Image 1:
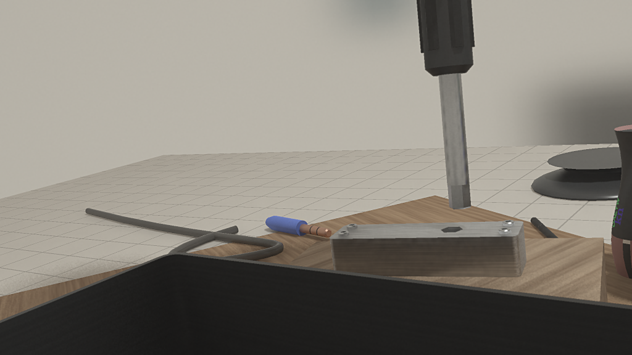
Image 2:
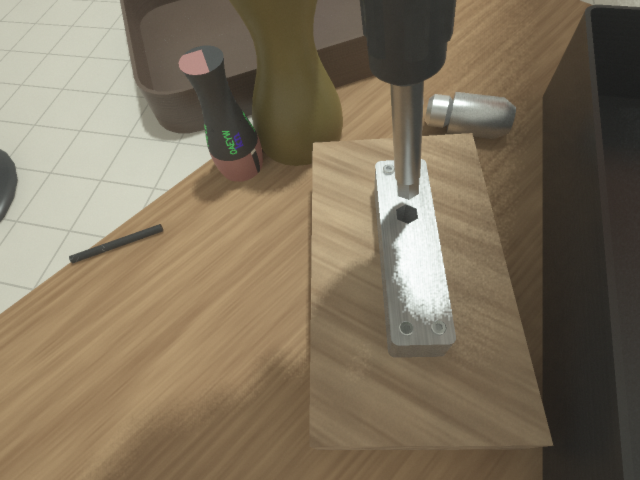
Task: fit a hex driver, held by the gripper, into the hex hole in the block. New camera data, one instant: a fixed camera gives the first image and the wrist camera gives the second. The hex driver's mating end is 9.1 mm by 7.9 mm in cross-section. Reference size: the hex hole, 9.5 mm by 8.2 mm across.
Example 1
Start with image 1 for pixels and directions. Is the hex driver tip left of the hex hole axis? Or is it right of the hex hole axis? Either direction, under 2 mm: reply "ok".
right
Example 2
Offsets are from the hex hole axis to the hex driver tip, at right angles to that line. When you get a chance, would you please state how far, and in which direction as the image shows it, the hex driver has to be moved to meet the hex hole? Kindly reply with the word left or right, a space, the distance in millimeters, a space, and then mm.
left 4 mm
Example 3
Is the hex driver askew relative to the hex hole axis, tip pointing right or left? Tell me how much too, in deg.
left, 1°
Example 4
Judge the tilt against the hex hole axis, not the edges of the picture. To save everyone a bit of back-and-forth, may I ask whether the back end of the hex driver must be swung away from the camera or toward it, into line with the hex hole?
Toward
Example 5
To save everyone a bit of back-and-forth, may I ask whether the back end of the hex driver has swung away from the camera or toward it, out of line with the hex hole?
Away
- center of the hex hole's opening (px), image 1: (451,229)
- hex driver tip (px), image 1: (460,207)
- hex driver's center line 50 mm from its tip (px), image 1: (450,87)
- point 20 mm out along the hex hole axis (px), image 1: (446,183)
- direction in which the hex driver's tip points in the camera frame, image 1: [0.10, 0.99, 0.09]
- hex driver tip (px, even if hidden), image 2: (407,191)
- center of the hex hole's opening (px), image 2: (407,213)
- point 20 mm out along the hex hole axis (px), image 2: (412,182)
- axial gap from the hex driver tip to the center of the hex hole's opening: 9 mm
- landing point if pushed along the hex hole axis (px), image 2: (405,204)
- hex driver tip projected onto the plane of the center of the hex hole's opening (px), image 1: (462,229)
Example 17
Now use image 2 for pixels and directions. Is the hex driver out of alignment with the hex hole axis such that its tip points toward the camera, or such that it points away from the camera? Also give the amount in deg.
away, 2°
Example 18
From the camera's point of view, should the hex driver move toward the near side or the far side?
Toward the near side.
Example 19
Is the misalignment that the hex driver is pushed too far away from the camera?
Yes
